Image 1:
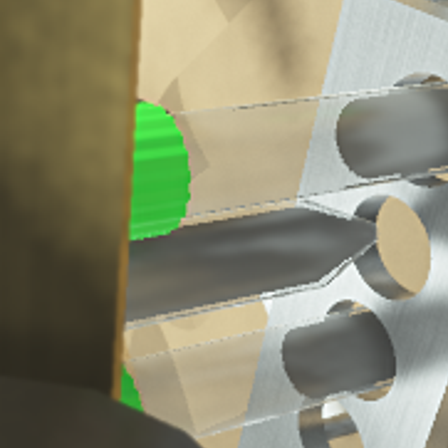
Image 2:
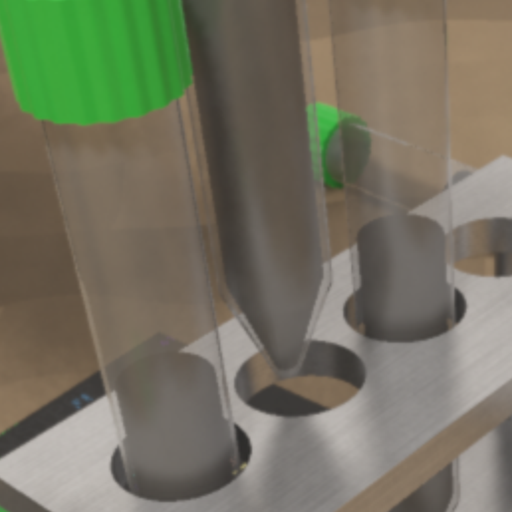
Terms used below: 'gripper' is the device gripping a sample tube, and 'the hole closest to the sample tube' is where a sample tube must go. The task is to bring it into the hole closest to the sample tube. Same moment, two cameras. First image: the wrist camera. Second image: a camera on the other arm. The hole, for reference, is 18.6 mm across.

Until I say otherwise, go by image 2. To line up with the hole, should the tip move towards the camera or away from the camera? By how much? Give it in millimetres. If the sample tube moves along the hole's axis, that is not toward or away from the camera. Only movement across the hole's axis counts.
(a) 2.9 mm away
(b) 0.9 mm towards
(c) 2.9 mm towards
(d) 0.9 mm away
a
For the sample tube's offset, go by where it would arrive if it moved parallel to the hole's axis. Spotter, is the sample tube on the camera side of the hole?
Yes
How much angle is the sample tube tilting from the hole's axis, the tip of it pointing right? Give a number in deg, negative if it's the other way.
0
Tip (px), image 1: [371, 231]
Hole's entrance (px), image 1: [387, 247]
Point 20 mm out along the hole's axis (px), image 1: [293, 266]
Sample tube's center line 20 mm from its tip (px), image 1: [275, 250]
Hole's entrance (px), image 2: [300, 377]
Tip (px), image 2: [286, 368]
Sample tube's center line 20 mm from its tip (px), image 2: [269, 237]
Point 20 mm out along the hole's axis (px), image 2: [284, 250]
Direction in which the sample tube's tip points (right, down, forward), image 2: [0.05, 0.74, 0.67]
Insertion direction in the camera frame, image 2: [0.05, 0.74, 0.67]
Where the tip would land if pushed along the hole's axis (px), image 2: [289, 390]
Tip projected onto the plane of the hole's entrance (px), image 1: [387, 228]
